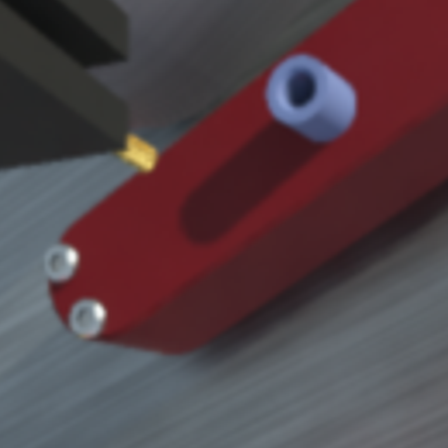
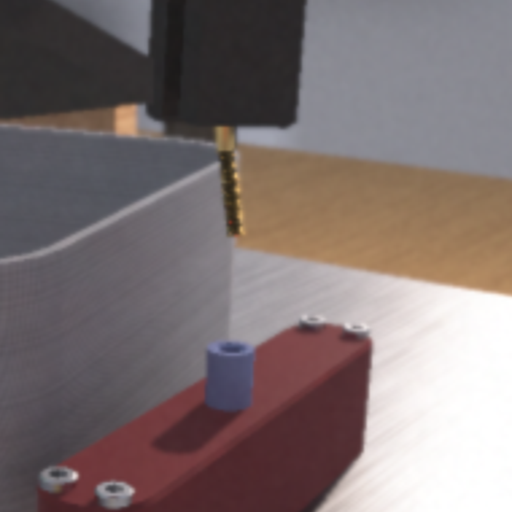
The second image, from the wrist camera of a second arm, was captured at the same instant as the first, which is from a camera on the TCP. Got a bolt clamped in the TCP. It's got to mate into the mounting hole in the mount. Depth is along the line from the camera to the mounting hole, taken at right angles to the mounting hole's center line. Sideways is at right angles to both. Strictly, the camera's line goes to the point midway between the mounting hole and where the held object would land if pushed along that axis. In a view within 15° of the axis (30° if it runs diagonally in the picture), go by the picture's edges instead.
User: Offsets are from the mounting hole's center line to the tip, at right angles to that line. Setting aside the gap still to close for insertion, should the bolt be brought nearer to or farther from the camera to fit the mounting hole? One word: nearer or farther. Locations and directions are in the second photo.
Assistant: farther
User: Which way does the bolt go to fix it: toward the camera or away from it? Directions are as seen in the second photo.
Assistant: Away from the camera, 16.1 mm.
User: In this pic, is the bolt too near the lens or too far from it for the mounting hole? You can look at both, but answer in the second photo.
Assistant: Too near
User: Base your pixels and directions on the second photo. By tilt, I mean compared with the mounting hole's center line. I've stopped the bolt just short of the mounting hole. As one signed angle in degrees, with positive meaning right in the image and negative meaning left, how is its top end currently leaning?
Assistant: -9°
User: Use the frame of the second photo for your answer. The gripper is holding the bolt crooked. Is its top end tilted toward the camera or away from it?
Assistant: away
